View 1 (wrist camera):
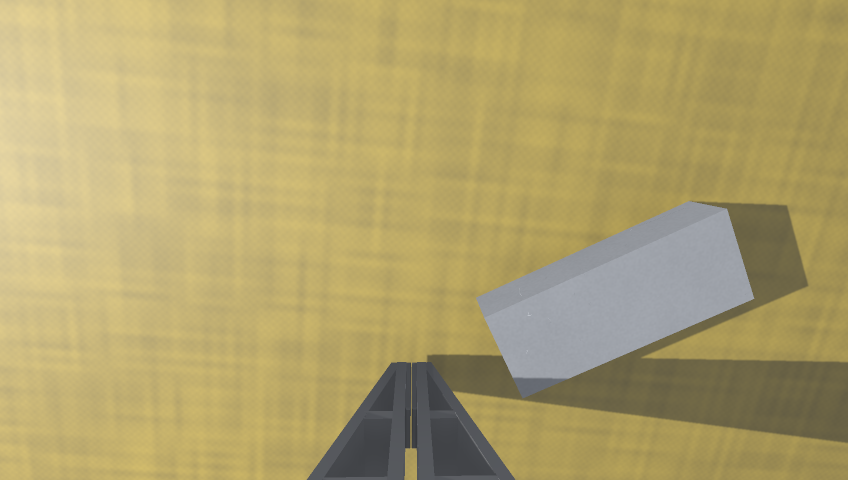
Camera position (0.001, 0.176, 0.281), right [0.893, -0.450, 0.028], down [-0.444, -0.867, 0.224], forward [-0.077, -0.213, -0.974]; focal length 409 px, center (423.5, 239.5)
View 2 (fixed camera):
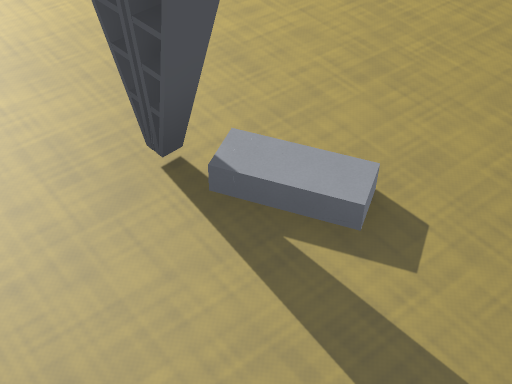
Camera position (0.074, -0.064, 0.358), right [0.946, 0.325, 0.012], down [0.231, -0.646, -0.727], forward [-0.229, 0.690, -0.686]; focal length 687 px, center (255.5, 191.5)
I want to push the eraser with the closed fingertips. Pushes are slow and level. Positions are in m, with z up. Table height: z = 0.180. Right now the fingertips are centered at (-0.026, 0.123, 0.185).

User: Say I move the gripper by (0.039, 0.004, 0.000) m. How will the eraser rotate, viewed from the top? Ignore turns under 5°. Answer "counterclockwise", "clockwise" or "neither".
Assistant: clockwise

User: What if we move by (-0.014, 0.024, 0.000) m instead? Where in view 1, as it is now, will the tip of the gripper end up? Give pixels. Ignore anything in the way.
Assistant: (319, 326)

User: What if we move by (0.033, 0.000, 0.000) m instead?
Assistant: (527, 326)
